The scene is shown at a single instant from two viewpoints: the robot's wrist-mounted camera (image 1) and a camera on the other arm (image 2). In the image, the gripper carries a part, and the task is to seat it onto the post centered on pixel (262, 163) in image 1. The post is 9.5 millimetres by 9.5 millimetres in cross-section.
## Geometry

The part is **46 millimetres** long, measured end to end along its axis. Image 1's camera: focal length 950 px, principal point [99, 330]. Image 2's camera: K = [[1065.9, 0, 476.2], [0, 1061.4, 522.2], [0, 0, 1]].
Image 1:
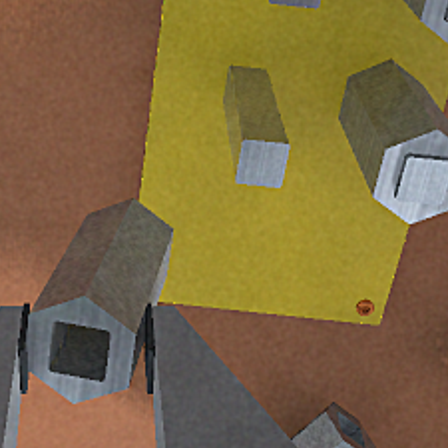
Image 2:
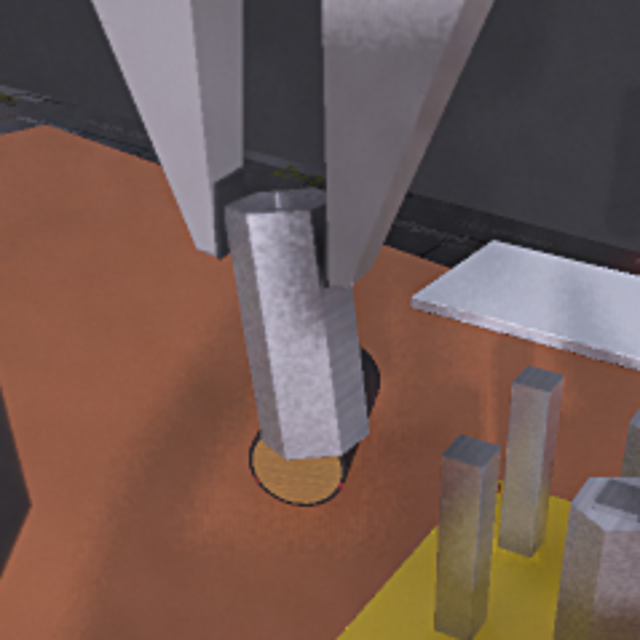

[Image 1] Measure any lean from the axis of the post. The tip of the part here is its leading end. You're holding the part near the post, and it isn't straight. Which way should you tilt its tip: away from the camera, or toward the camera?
toward

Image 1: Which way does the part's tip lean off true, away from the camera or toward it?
Away

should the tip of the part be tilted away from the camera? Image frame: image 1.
no

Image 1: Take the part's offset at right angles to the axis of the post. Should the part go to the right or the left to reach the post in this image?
The right

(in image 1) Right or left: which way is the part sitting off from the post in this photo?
left

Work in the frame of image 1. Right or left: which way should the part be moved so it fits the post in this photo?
right

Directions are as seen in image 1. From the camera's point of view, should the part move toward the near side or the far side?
Toward the near side.

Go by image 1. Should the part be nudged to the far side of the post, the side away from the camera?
No

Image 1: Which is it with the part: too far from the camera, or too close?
Too far from the camera, 13.2 mm.

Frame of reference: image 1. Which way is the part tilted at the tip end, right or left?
Right

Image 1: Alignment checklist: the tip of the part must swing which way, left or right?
left

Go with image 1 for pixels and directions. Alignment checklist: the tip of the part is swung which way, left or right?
right
